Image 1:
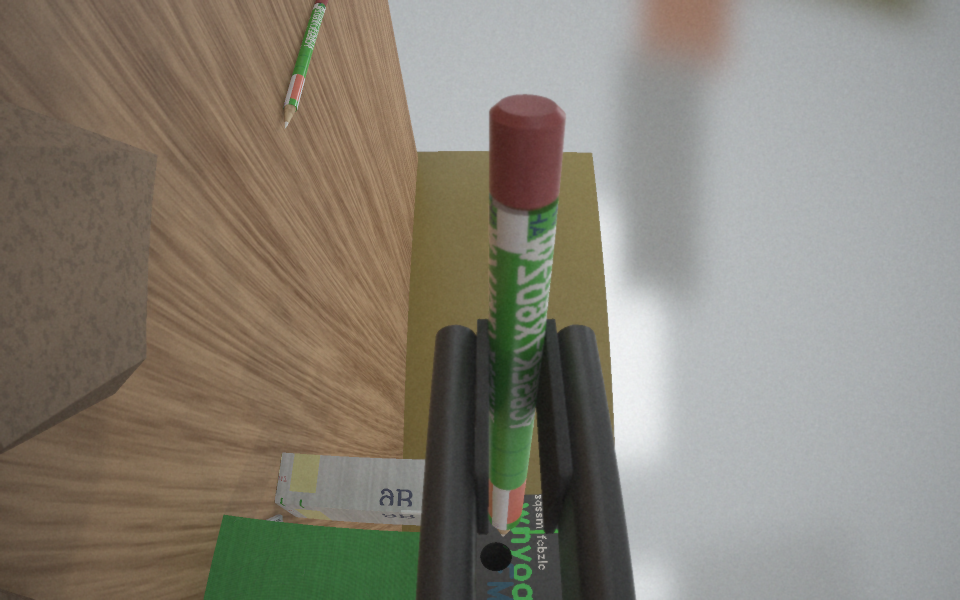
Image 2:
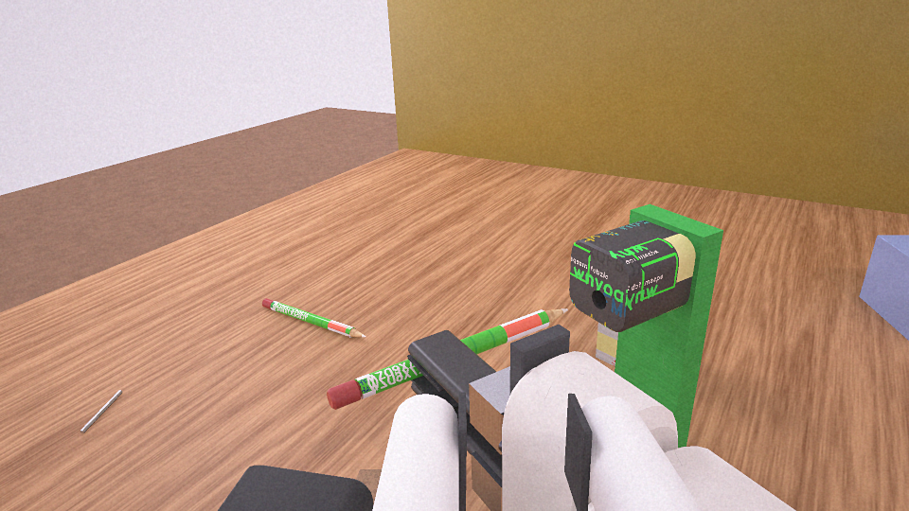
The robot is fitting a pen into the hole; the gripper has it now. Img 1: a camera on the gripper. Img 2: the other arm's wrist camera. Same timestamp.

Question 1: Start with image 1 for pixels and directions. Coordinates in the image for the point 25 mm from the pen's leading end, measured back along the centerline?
(505, 497)
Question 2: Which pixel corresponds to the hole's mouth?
(496, 556)
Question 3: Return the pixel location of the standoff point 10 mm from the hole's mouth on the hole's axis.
(496, 546)
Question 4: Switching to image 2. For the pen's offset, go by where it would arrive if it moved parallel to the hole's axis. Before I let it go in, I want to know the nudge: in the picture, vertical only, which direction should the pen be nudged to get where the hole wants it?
Down
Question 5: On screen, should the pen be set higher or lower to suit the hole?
lower
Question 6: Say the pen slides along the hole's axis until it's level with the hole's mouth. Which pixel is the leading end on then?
(599, 297)
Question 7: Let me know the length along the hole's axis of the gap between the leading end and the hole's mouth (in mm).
20.8
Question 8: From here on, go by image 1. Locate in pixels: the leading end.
(503, 535)
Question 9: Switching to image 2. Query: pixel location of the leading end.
(567, 309)
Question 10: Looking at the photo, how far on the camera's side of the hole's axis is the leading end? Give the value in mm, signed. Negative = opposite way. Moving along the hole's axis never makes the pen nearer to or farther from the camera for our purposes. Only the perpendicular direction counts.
1.5
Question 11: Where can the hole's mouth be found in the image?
(598, 299)
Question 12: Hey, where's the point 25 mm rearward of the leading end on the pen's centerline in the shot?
(525, 325)
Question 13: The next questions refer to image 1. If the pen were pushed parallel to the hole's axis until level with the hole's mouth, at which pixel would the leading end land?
(501, 558)
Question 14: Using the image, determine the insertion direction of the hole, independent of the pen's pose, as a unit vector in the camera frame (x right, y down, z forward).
[0.00, 0.72, 0.69]
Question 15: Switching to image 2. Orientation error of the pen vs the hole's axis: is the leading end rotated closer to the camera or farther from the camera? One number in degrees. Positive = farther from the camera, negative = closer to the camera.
0
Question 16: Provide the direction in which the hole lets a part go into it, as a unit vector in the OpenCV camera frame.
[0.85, -0.25, 0.46]
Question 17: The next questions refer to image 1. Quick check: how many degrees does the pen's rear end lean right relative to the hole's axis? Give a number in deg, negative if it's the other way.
0
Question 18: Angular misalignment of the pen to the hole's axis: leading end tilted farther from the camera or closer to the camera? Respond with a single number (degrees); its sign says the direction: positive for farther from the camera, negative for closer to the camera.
0
